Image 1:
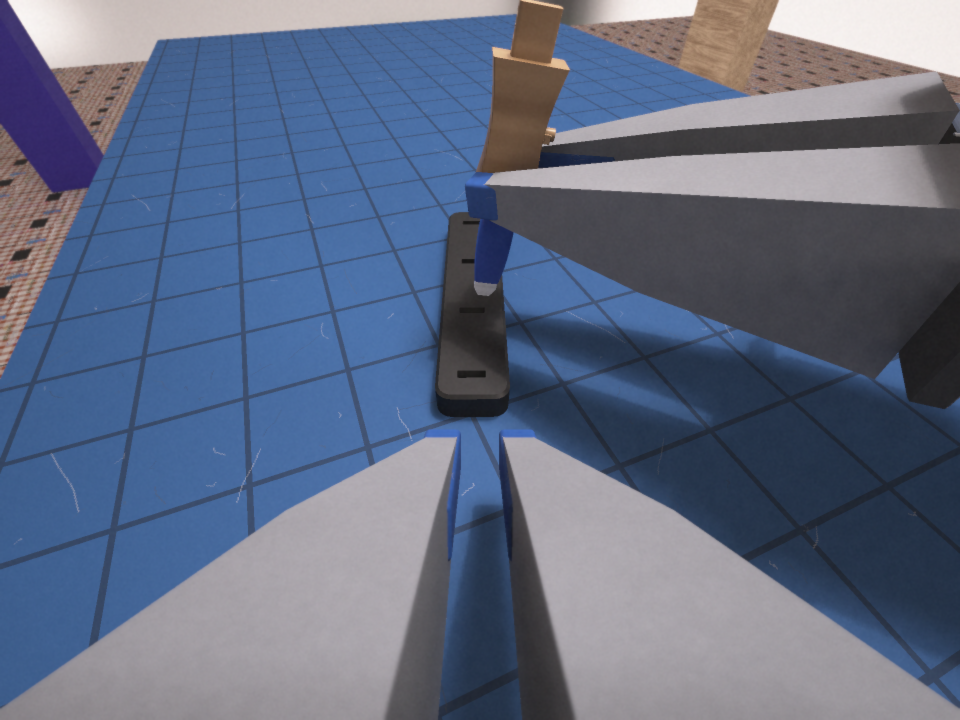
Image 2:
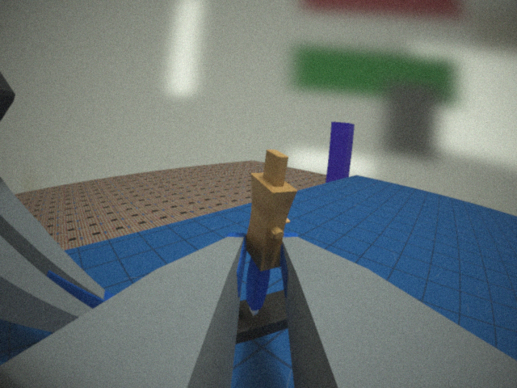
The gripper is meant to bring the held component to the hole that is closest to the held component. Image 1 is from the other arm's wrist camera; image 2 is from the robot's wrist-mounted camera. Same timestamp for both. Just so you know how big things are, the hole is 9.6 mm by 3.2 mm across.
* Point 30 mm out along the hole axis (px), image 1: x=471, y=240

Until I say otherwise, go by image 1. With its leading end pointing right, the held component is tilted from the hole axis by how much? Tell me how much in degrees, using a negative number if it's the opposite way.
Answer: -9

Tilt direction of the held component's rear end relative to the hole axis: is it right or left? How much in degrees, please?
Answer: 9° right
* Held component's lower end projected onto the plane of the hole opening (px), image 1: x=483, y=301

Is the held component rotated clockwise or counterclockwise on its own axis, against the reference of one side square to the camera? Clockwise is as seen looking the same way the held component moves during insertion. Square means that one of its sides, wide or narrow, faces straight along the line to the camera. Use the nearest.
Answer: Counterclockwise

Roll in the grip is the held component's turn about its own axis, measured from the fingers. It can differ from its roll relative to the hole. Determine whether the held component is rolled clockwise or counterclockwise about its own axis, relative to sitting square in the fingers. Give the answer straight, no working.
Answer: Counterclockwise
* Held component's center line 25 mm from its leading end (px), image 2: x=257, y=281
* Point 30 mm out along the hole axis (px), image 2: x=241, y=271

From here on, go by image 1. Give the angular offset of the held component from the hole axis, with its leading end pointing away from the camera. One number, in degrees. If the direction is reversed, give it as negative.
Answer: 0
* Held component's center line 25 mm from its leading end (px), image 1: x=494, y=236
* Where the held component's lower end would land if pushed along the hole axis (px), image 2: x=252, y=316

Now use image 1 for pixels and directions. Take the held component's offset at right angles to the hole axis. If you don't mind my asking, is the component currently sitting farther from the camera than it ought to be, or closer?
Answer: farther
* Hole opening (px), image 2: x=240, y=313
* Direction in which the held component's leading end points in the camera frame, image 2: [-0.12, 0.91, 0.40]
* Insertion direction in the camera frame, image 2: [-0.06, 0.96, 0.28]
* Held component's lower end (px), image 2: x=252, y=312
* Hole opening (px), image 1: x=472, y=310
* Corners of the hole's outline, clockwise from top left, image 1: x=459, y=307, x=484, y=307, x=484, y=312, x=459, y=312
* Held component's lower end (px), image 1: x=483, y=294
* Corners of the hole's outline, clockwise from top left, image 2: x=235, y=309, x=240, y=307, x=246, y=318, x=241, y=320

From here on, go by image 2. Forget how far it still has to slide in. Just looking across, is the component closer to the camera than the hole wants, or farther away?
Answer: closer

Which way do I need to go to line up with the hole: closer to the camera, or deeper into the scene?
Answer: Deeper into the scene.

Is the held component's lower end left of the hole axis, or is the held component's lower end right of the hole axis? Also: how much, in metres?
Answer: 0.0064 m right
